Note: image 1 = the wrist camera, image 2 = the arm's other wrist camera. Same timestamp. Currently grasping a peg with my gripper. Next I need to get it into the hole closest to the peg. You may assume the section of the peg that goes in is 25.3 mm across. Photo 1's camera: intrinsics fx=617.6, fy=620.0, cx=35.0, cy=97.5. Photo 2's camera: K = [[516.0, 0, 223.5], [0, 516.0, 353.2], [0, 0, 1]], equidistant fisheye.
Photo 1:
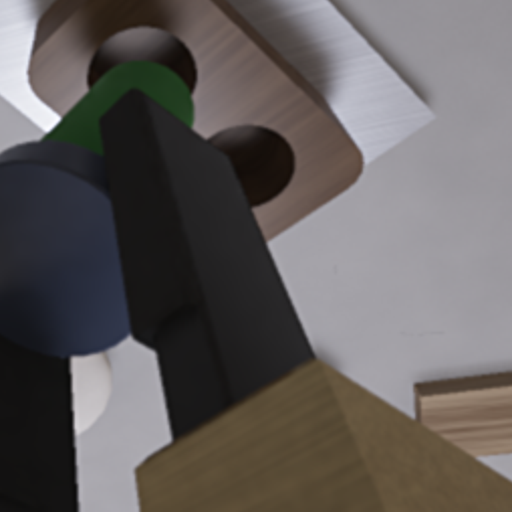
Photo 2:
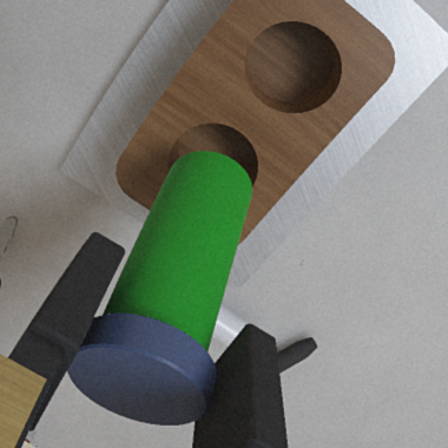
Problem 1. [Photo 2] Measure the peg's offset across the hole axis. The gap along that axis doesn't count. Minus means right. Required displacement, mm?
1.0 mm
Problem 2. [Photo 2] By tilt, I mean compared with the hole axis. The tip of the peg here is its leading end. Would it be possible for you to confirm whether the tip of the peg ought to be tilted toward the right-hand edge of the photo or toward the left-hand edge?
It ought to be tilted toward the left-hand edge.
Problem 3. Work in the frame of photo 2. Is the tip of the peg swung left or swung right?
It's swung right.
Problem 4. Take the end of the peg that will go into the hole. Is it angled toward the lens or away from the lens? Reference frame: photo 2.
Toward the lens
